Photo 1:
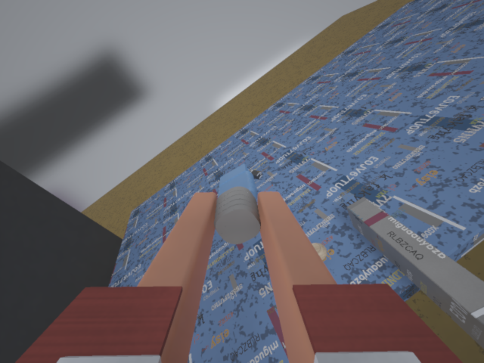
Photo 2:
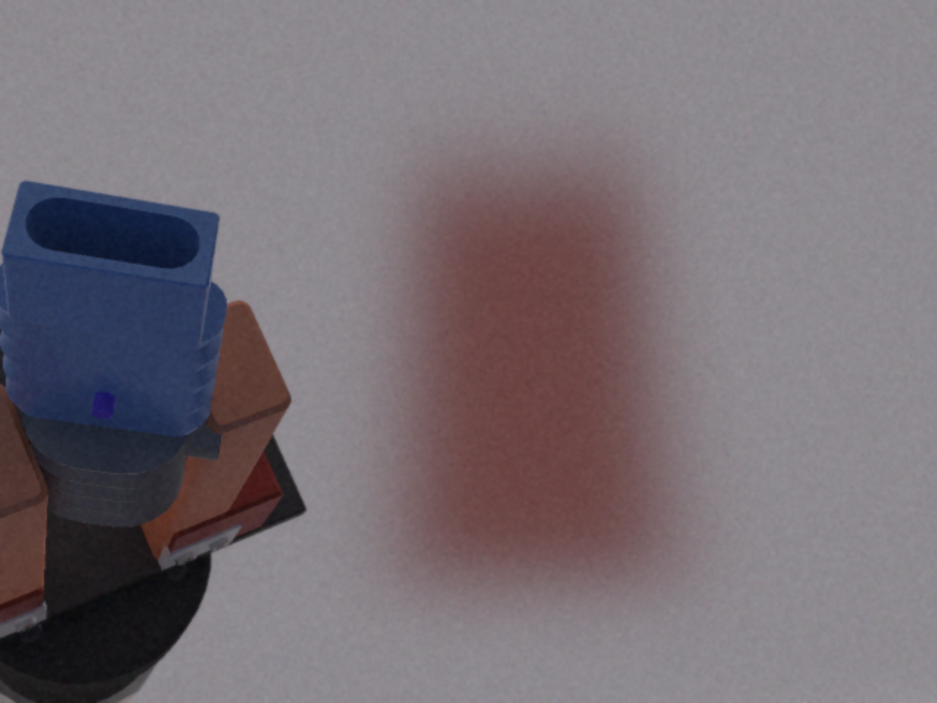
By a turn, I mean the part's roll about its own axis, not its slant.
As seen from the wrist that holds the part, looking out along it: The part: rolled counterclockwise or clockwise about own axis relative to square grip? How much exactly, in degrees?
counterclockwise, 31 degrees

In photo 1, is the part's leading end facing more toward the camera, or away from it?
away
